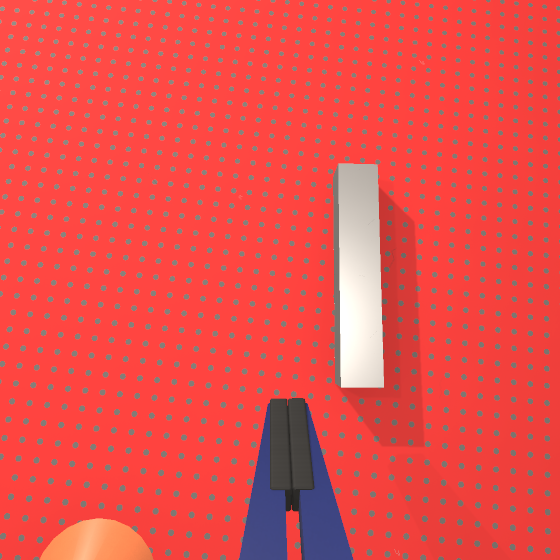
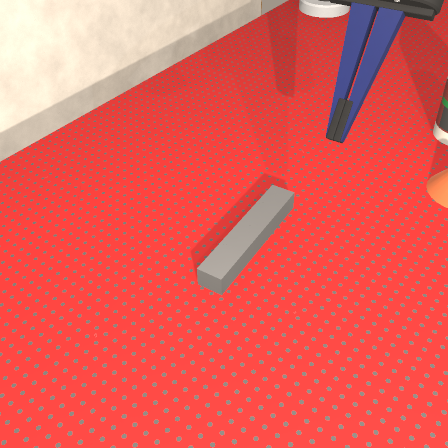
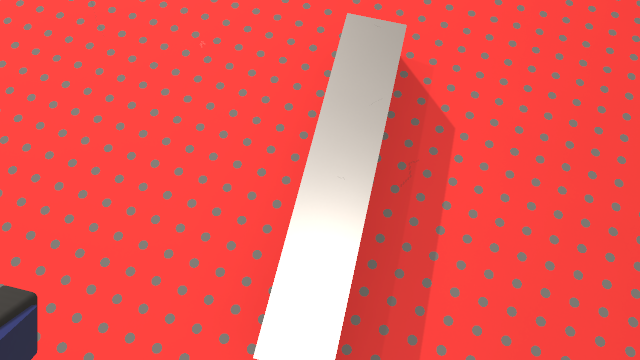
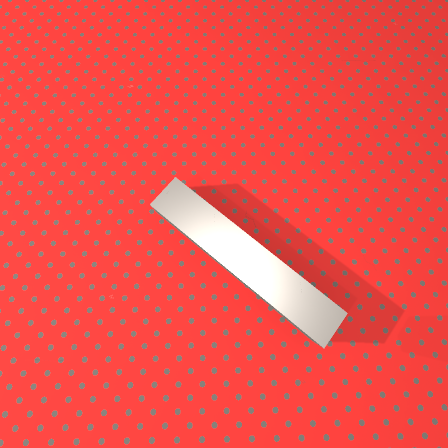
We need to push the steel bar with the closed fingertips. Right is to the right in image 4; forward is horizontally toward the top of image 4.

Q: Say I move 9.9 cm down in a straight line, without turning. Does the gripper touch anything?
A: Yes
